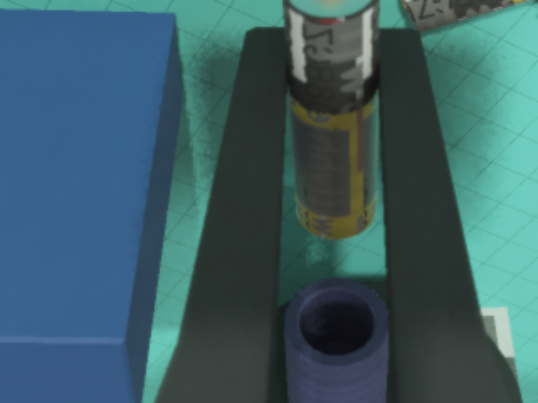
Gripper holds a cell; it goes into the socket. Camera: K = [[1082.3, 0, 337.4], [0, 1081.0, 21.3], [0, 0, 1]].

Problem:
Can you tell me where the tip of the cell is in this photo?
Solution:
(336, 208)
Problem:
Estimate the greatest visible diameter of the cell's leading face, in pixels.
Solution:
81 px
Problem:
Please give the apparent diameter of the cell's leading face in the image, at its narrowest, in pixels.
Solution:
63 px
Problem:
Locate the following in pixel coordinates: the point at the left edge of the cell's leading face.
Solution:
(296, 208)
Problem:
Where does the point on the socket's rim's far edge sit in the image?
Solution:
(336, 289)
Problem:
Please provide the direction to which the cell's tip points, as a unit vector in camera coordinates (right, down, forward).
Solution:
[0.02, 0.75, 0.66]
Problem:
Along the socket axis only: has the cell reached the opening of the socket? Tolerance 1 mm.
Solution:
no
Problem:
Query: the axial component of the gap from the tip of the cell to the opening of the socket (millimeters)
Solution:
37.7 mm
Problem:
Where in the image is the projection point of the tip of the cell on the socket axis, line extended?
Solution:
(336, 197)
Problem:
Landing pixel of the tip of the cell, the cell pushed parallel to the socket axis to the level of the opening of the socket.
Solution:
(336, 331)
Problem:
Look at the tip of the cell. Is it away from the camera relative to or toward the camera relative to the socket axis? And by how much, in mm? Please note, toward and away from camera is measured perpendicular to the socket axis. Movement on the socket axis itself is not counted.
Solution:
toward, 2.5 mm
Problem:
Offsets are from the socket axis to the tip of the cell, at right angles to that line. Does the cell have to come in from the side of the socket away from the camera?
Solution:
No
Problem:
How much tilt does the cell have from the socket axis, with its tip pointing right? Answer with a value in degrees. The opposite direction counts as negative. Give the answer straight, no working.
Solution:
0.9
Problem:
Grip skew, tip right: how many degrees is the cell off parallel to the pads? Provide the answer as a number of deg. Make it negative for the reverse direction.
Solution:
1.2
